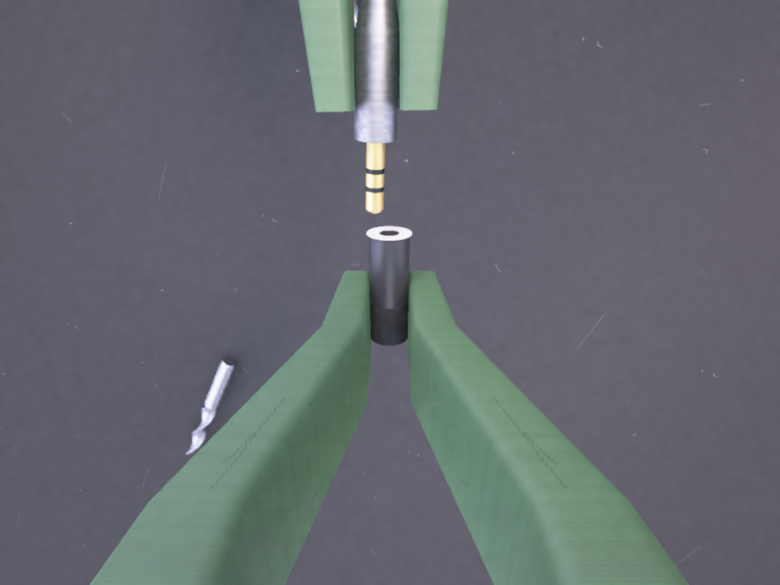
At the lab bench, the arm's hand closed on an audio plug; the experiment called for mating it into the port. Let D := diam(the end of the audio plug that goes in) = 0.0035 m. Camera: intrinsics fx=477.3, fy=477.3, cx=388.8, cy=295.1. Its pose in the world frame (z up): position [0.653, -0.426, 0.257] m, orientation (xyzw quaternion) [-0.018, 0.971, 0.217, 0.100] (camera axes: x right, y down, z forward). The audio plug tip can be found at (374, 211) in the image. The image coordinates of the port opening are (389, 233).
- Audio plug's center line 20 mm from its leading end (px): (376, 104)
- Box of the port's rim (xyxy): [379, 230, 399, 236]
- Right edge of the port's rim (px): (399, 233)
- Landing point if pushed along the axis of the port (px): (374, 232)
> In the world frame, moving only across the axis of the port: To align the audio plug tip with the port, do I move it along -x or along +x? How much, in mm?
3 mm -x
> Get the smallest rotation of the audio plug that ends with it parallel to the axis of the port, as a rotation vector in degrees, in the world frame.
[3, 0, 3]
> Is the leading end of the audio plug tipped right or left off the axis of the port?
Left
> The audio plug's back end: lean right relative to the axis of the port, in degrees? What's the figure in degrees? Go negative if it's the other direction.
2
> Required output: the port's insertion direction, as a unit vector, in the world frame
[0.01, 1.00, 0.00]
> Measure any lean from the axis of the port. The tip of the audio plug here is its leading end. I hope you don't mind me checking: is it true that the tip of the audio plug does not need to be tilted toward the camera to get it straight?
No
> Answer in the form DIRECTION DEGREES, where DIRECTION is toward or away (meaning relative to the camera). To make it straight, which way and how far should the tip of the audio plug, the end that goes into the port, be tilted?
toward 4
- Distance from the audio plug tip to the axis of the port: 3 mm
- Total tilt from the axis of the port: 4°
